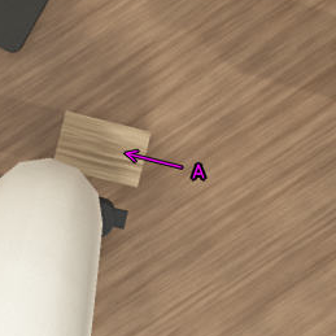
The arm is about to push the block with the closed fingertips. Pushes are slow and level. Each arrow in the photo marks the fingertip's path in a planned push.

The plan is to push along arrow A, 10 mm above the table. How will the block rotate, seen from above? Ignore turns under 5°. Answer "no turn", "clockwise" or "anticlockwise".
no turn

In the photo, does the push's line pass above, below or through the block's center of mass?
Through it

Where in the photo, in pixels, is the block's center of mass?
(101, 148)

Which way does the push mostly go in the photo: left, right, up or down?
left

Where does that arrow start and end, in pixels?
From (181, 167) to (126, 153)
